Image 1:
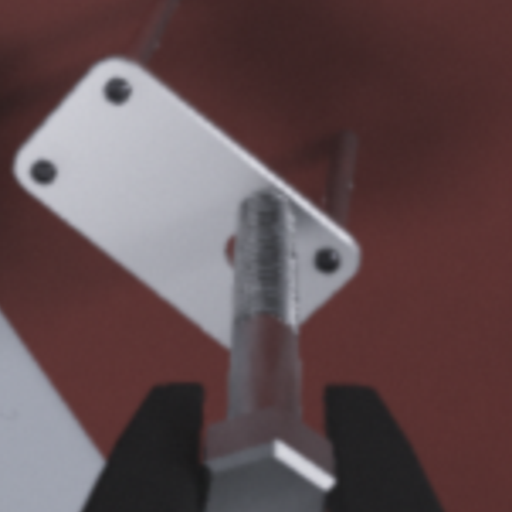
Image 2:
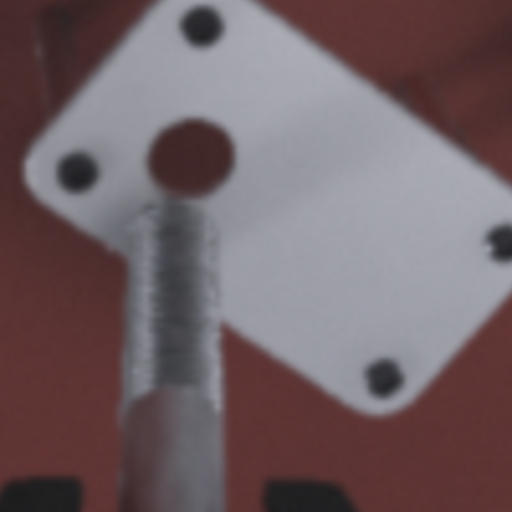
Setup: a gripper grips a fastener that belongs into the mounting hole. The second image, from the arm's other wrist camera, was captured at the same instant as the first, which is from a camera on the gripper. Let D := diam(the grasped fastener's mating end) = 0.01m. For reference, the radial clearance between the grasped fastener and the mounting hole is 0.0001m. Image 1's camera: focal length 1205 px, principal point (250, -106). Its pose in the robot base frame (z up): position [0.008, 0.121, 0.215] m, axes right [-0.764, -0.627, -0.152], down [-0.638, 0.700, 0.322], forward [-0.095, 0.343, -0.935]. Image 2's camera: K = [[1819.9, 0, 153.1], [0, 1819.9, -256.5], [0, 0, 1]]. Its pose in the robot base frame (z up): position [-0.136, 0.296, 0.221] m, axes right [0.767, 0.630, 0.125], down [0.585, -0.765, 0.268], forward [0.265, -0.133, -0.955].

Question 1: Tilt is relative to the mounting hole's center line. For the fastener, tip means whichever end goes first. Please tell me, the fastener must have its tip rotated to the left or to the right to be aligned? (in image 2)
To the left.
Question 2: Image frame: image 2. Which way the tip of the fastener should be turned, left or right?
It should be turned to the left.
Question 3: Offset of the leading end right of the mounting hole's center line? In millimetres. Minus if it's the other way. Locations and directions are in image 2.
-4.2
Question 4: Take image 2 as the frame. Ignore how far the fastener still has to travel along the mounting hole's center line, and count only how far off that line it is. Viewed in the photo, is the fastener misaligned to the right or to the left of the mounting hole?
Left
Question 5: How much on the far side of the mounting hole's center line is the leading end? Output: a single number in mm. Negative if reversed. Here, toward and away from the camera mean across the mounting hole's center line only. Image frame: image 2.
8.0
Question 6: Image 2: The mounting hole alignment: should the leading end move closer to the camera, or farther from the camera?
Closer
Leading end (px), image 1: (265, 214)
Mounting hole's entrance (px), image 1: (253, 254)
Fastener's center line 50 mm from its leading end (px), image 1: (264, 426)
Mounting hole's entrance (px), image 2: (191, 159)
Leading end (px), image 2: (173, 234)
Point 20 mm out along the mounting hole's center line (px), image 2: (219, 255)
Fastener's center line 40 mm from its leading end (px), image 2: (171, 476)
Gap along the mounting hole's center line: 0.8 mm
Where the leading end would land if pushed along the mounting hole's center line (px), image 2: (172, 230)
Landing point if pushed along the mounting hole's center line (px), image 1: (265, 211)
